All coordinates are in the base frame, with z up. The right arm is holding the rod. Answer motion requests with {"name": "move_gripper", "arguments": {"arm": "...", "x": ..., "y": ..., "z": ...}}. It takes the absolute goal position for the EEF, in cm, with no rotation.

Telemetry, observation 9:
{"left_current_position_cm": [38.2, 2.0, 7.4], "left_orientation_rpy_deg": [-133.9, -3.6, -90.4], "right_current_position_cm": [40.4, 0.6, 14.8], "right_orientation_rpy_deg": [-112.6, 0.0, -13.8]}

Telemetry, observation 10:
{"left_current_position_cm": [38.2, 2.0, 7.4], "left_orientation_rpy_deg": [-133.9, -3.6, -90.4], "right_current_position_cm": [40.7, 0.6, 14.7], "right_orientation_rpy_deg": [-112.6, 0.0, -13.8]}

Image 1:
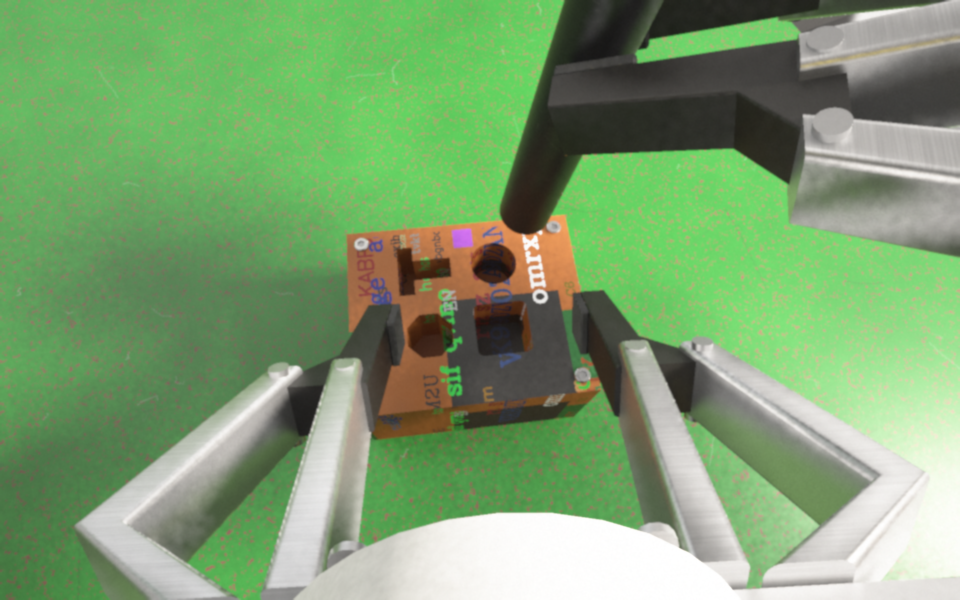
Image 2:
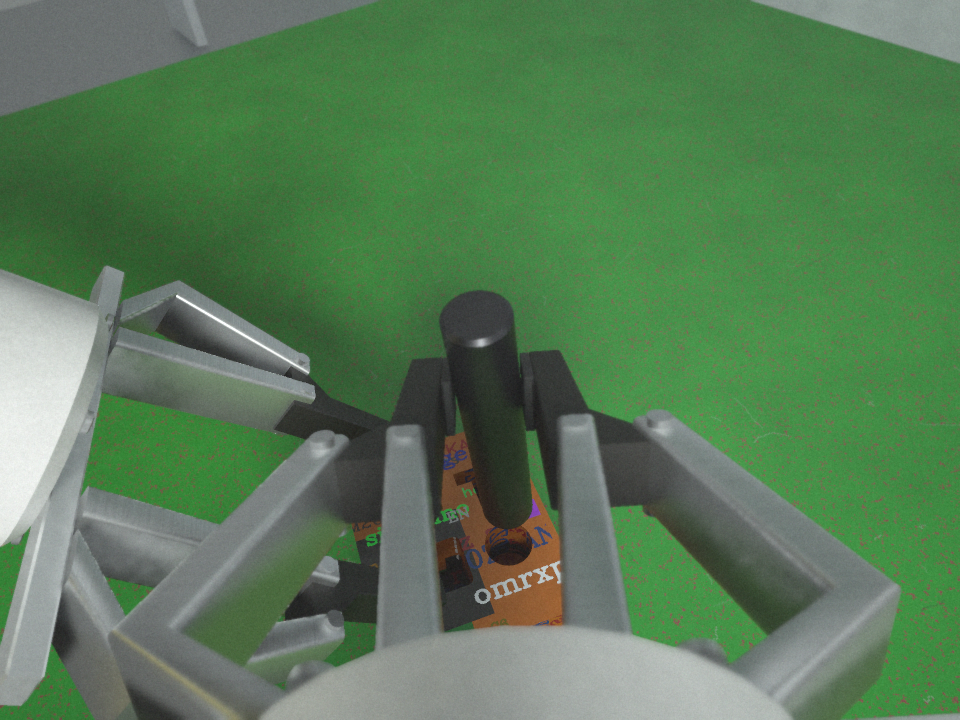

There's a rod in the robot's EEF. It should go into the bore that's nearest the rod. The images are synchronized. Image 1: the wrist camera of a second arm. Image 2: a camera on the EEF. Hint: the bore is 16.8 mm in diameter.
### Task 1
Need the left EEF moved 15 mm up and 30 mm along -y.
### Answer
{"name": "move_gripper", "arguments": {"arm": "left", "x": 38.2, "y": -1.0, "z": 8.9}}

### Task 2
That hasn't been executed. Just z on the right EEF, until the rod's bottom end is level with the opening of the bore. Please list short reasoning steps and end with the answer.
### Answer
Now at [40.7, 0.6, 14.7]
Move by [0.0, 0.0, -3.7]
x: 40.7 + 0.0 = 40.7
y: 0.6 + 0.0 = 0.6
z: 14.7 - 3.7 = 11.0
Final answer: {"name": "move_gripper", "arguments": {"arm": "right", "x": 40.7, "y": 0.6, "z": 11.0}}
